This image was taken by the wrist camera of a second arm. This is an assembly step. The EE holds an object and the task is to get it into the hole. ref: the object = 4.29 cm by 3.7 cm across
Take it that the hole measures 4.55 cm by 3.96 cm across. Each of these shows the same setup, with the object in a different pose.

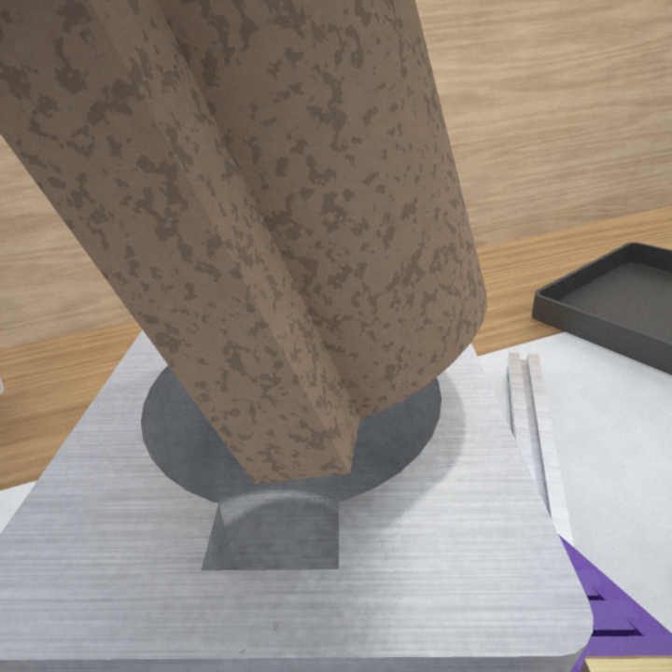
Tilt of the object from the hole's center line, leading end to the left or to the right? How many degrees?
20° right
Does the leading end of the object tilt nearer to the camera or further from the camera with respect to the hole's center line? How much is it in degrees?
3° nearer
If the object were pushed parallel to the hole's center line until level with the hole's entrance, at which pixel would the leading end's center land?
[347, 371]

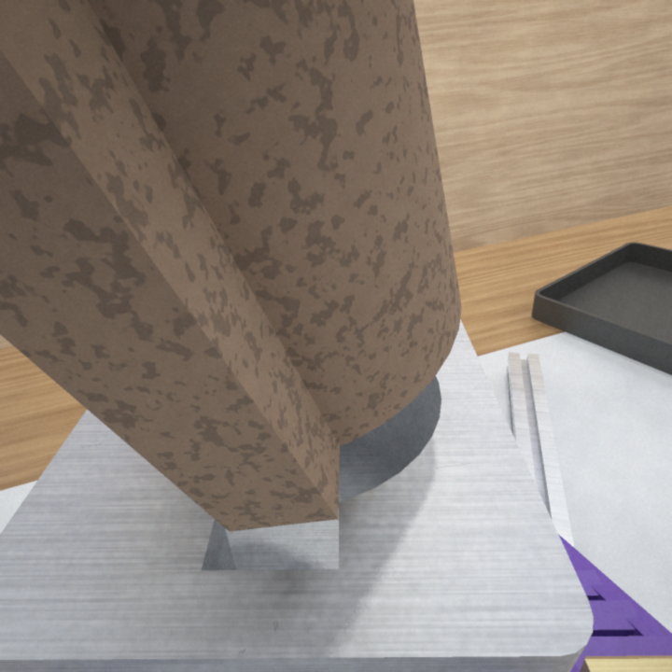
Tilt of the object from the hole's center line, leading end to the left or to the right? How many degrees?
17° right
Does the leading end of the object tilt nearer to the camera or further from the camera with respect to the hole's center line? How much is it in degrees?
9° further
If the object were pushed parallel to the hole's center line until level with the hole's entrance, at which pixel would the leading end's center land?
[311, 390]

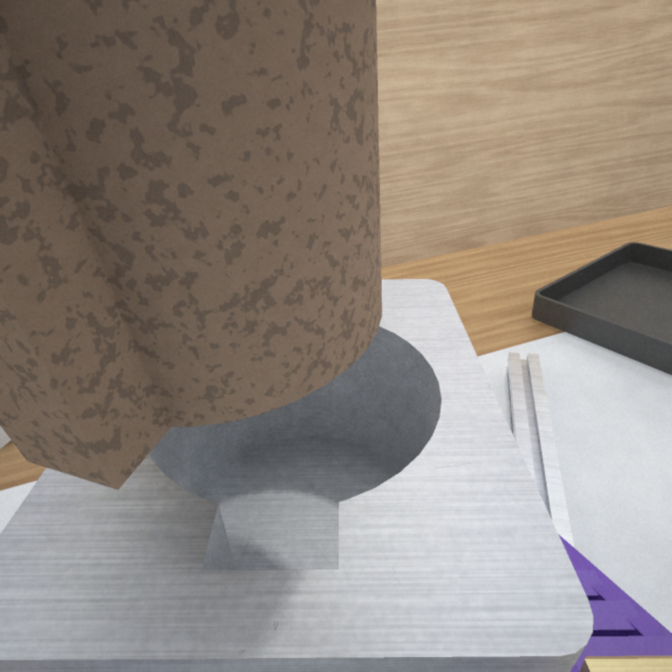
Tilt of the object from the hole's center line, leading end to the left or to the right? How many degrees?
4° right
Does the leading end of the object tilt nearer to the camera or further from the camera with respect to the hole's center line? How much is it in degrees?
2° further
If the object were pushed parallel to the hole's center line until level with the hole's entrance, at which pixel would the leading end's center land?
[243, 389]

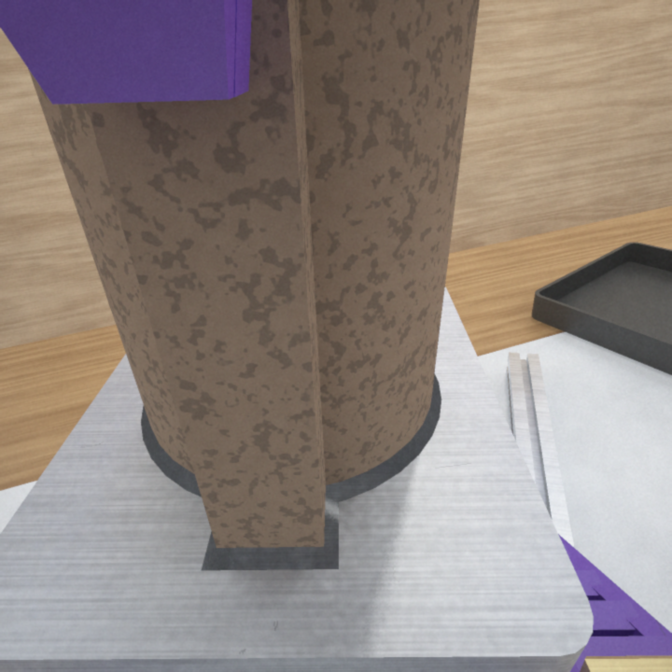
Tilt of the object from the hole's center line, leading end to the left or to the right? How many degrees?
0°
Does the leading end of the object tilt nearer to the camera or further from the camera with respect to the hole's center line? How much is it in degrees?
0°
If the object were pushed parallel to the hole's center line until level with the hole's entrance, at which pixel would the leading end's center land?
[293, 385]
